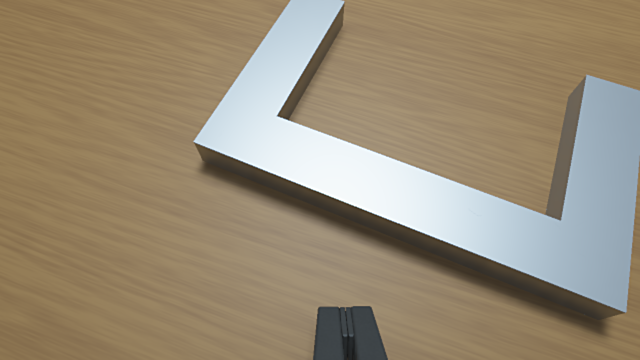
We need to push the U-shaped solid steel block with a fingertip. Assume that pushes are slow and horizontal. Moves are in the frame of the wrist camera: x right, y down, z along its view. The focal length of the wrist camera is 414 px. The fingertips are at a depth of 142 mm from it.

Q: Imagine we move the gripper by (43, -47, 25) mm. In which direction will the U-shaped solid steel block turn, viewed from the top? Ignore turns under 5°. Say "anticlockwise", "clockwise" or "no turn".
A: anticlockwise
